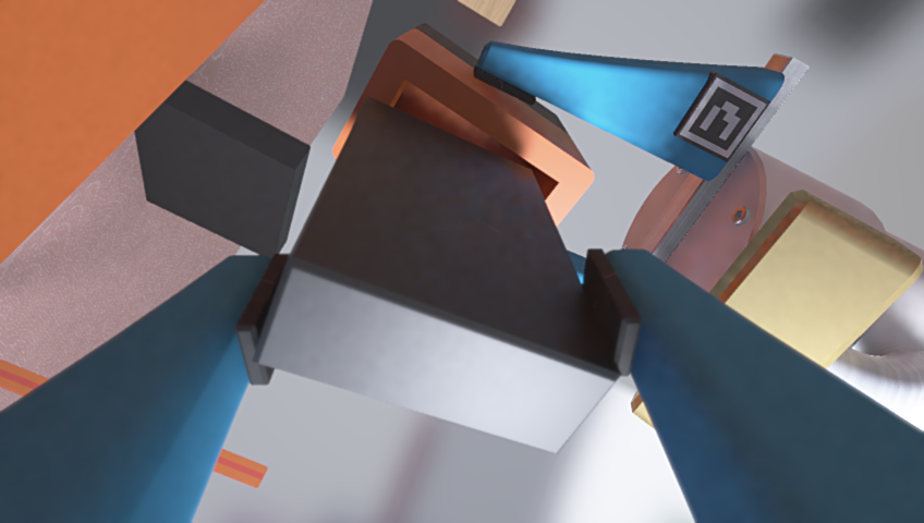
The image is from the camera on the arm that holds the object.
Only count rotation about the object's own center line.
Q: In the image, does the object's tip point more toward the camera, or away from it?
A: Away
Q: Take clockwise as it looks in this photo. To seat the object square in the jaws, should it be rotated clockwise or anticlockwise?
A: Anticlockwise
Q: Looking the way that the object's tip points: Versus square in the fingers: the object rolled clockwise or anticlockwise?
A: Clockwise
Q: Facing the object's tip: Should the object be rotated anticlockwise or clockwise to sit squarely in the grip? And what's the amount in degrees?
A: 25° clockwise
